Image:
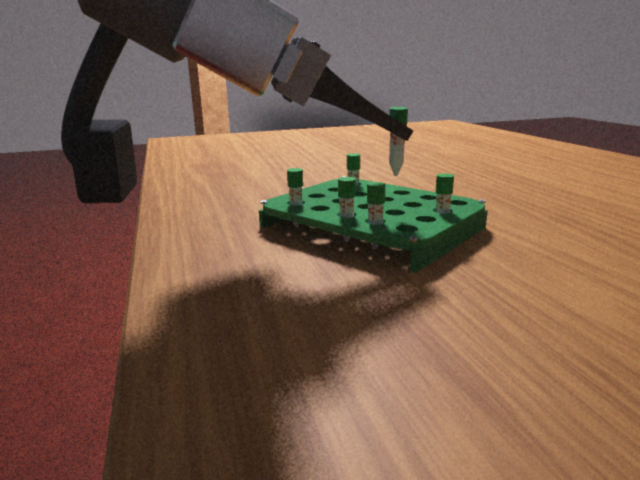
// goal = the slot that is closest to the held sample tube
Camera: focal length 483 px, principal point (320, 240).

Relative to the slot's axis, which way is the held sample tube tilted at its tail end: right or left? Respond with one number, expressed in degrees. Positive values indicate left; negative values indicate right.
-0.4

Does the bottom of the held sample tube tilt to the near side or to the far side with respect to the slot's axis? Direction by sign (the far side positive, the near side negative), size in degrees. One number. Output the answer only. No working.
1.7
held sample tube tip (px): (395, 175)
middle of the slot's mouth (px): (395, 212)
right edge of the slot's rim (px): (405, 212)
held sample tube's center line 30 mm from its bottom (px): (398, 124)
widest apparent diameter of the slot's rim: 20 px
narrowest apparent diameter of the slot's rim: 6 px
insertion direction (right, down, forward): [0.02, 0.94, 0.35]
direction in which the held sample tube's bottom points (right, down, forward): [0.02, 0.92, 0.38]
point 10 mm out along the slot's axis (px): (395, 196)
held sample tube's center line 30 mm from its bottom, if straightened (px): (397, 124)
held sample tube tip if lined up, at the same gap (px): (396, 176)
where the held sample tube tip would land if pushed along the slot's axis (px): (394, 211)
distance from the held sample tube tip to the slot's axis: 2 mm
